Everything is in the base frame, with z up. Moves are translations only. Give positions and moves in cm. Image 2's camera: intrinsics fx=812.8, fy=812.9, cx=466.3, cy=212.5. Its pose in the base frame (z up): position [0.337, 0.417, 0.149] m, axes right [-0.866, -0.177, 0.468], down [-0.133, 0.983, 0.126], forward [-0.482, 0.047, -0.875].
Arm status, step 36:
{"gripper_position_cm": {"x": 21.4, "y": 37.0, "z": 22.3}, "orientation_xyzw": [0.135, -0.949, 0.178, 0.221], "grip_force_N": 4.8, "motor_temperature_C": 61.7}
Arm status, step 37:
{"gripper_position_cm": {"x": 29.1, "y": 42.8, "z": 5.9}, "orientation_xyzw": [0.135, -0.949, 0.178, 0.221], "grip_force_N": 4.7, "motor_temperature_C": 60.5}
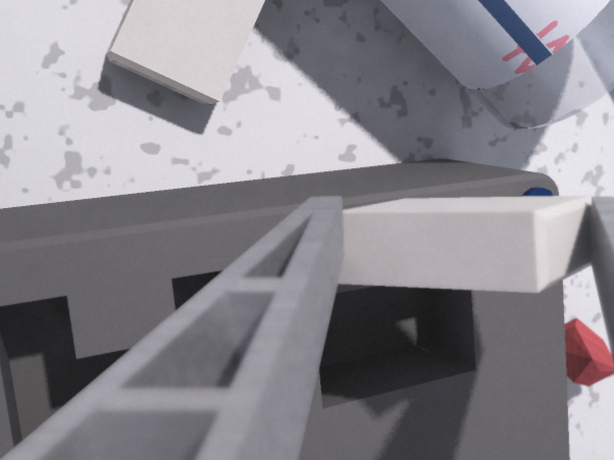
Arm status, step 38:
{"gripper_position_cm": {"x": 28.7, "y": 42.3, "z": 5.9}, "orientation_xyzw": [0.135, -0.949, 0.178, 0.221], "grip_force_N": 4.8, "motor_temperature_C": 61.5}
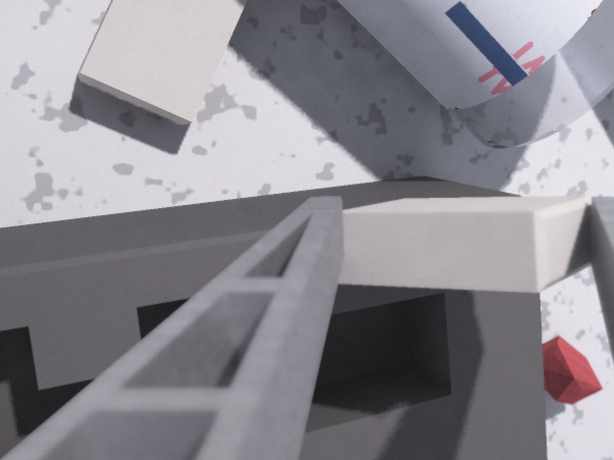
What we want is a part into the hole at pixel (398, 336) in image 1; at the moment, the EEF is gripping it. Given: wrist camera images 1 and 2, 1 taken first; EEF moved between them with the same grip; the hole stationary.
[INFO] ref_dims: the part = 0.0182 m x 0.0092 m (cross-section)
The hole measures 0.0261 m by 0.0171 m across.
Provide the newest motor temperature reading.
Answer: 61.5 C

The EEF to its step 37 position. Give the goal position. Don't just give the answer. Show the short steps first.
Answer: Now at {"x": 28.7, "y": 42.3, "z": 5.9}
Move by {"x": 0.4, "y": 0.5, "z": 0.0}
x: 28.7 + 0.4 = 29.1
y: 42.3 + 0.5 = 42.8
z: 5.9 + 0.0 = 5.9
Final answer: {"x": 29.1, "y": 42.8, "z": 5.9}

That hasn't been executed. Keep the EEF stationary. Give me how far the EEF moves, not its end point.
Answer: {"x": 0.0, "y": 0.0, "z": 0.0}
